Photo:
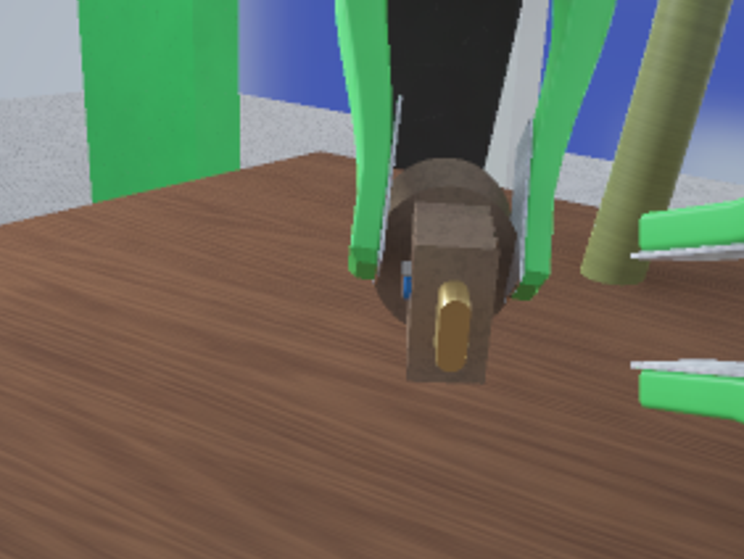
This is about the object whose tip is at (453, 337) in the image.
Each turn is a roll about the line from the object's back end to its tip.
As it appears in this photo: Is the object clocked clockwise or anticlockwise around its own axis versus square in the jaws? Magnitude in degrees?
Anticlockwise, 5°

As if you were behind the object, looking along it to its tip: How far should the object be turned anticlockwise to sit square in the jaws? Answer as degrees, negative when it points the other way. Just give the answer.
+5
